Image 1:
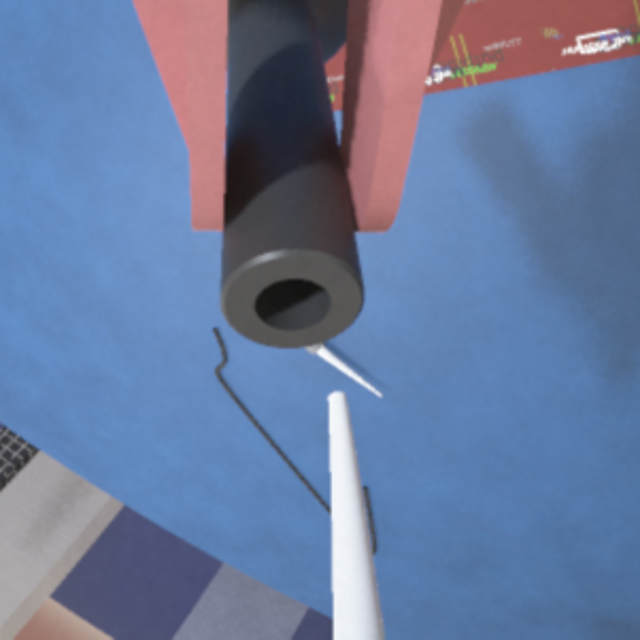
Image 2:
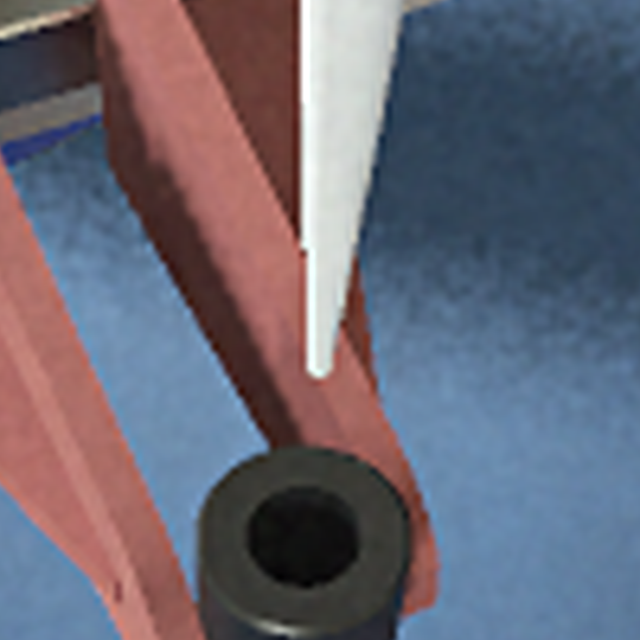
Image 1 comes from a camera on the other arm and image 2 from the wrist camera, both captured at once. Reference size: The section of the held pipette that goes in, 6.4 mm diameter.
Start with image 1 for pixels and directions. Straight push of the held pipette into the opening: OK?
Not yet. Shift the held pipette 3.0 mm left and 4.0 mm to the far side. Then guide it straight in.

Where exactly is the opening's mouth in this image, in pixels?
[292, 305]

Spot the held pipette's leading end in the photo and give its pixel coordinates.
[337, 396]

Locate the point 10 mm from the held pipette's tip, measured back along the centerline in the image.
[349, 516]

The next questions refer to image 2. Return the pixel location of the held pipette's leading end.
[319, 367]

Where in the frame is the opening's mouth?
[304, 536]

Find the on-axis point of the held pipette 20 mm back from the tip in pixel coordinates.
[336, 184]

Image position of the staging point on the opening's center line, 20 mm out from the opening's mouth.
[317, 392]

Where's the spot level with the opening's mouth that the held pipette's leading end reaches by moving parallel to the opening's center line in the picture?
[310, 464]

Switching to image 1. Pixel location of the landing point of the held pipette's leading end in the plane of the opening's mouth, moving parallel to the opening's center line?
[324, 271]

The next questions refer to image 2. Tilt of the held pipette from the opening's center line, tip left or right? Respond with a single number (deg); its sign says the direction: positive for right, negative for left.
0
